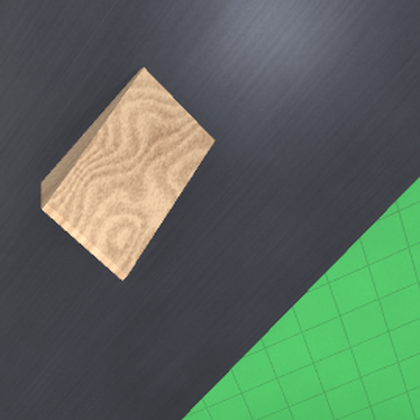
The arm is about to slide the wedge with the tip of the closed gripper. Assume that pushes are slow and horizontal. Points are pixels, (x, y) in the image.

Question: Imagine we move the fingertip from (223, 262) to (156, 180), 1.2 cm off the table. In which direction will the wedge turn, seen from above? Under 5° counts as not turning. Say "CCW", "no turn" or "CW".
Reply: CCW
